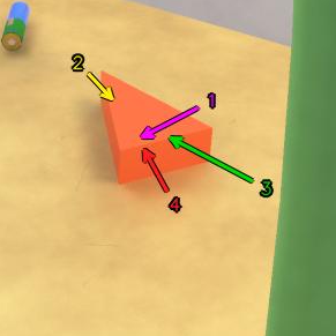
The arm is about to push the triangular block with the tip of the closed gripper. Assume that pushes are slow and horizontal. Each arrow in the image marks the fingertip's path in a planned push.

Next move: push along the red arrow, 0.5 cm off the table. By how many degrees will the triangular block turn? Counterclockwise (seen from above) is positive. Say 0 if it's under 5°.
0

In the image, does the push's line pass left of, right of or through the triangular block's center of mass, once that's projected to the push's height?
Through it

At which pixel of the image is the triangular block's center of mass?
(142, 130)

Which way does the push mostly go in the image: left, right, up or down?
up

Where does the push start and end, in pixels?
From (166, 190) to (144, 150)
